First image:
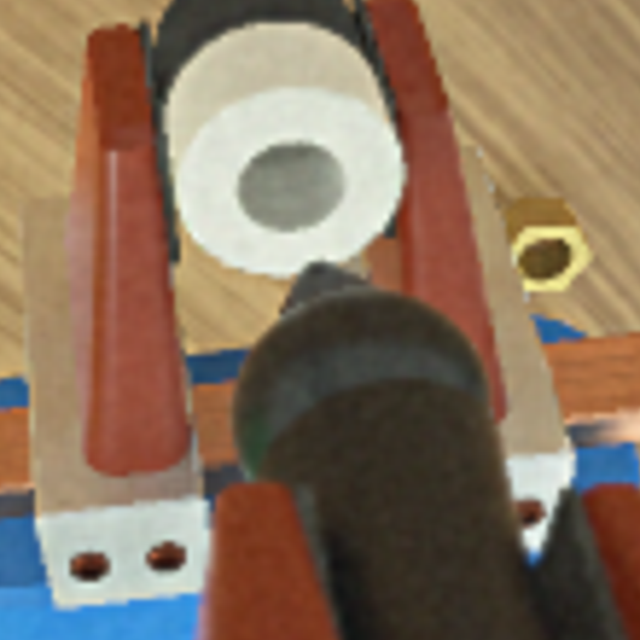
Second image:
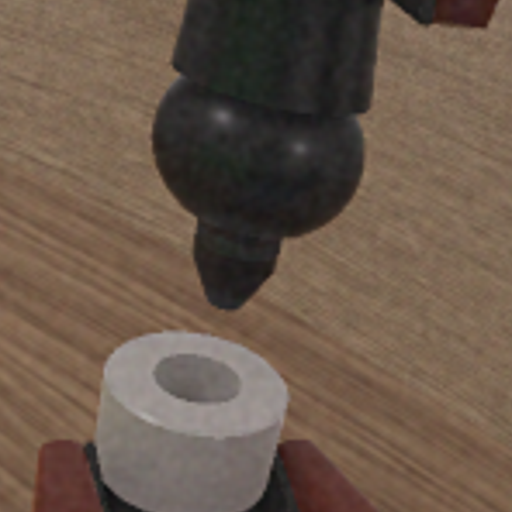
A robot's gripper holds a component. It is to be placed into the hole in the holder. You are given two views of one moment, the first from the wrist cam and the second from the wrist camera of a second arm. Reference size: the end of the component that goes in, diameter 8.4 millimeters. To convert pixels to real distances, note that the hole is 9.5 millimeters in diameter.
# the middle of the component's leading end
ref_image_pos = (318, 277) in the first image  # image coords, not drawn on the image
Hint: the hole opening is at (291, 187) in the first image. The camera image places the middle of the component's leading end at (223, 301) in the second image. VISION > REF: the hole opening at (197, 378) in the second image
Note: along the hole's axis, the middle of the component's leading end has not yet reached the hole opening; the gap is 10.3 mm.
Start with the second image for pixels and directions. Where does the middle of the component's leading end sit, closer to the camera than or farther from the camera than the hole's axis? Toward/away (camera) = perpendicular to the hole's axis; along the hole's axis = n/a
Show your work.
The second image: leading end at (223, 301), hole at (197, 378)
The first image: leading end at (318, 277), hole at (291, 187)
Let g be the gap along the axis, d the offset away from the second image's camera, and s the offset to the right in the second image
s ≈ 1.2 mm
In the second image it looks 7.9 mm out along the axis: 0.85 g + 0.52 d = 7.9
In the first image it looks 7.6 mm out along the axis: 0.59 g - 0.71 d + 0.38 s = 7.6
Solving: g = 10.2 mm, d = -1.6 mm
=> closer

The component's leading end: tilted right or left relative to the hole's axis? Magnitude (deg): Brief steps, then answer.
Leading end at (223, 301)
20 mm back along its center line: (265, 109)
If it were straight, that would be at (255, 107)
The difference has a component of 10.8 px right
At about 11.08 px/mm, that's 10.8 / 11.08 = 1.0 mm
Its back end leans asin(1.0 / 20) = 3° that way, so its leading end points left
=> left, 3°
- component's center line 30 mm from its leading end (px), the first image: (402, 546)
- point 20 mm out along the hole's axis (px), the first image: (328, 338)
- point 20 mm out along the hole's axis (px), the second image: (227, 202)
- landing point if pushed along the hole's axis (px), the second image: (207, 388)
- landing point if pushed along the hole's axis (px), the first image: (299, 203)
